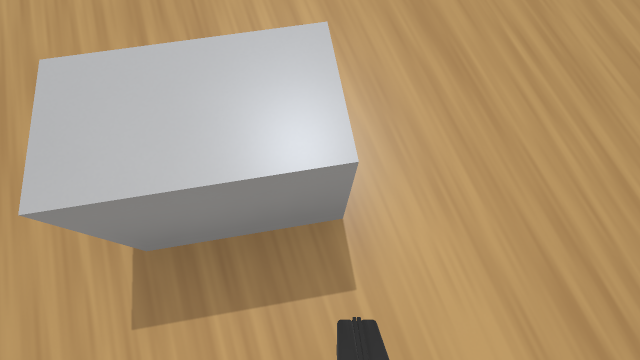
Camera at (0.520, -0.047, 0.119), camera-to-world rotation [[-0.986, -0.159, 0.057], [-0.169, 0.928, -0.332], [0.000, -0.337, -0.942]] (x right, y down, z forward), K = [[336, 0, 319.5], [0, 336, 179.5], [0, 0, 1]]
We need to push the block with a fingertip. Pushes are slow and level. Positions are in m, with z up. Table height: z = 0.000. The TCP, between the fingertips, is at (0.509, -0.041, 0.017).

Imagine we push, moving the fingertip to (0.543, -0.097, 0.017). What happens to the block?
It slides, and turns counterclockwise by about 35° (seen from above).
